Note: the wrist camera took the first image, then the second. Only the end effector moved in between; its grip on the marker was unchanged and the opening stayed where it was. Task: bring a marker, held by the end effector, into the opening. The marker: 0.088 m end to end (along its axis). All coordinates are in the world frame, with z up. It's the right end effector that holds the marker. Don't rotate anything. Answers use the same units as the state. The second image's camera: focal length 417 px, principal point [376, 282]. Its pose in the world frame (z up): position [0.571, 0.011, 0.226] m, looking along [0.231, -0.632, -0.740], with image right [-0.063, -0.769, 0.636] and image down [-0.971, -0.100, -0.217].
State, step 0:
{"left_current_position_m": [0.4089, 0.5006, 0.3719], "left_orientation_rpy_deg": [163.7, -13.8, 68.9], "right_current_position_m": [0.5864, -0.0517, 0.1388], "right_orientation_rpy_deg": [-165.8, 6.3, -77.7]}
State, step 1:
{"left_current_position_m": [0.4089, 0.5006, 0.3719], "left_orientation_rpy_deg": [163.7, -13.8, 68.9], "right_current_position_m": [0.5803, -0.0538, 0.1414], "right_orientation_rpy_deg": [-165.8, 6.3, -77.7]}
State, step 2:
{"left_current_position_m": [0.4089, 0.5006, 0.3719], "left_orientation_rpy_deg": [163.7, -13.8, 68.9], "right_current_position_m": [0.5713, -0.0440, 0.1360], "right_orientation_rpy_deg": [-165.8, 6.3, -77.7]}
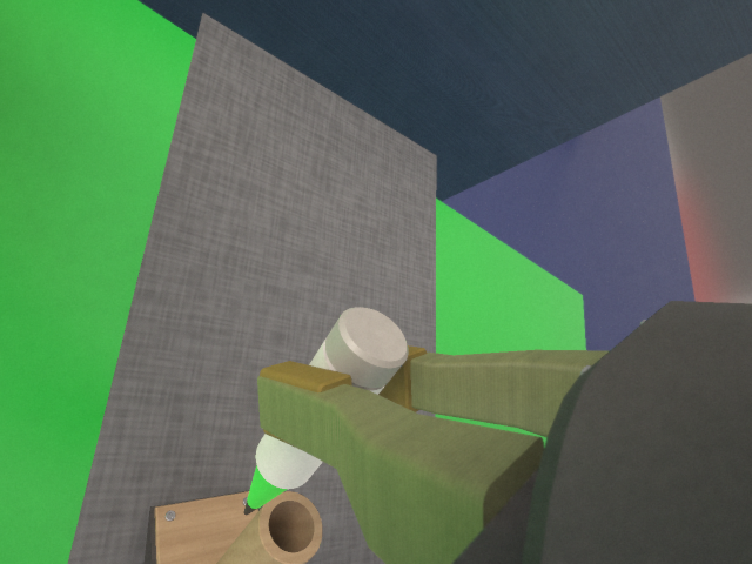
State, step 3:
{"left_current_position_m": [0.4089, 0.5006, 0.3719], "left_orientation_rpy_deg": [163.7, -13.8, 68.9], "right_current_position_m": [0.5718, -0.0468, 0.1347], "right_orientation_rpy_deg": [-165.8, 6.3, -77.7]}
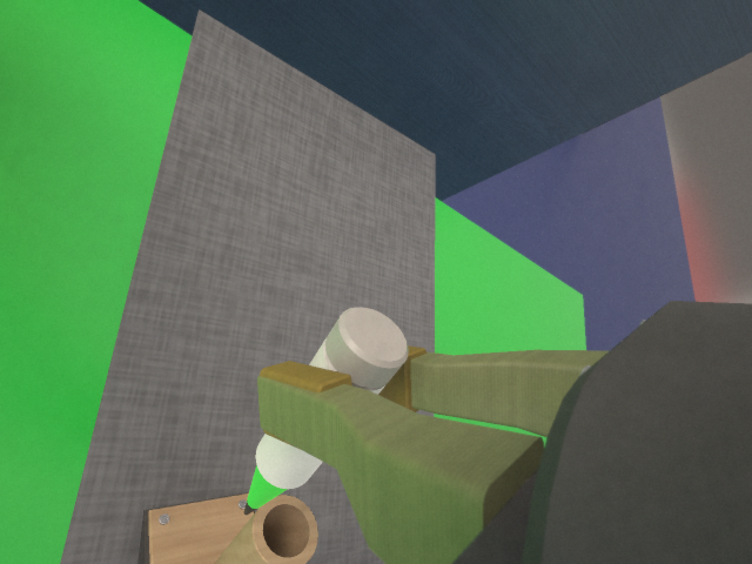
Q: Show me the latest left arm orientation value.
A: [163.7, -13.8, 68.9]

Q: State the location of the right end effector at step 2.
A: [0.5713, -0.0440, 0.1360]

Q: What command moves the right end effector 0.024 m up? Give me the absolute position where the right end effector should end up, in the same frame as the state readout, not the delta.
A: [0.5718, -0.0468, 0.1587]
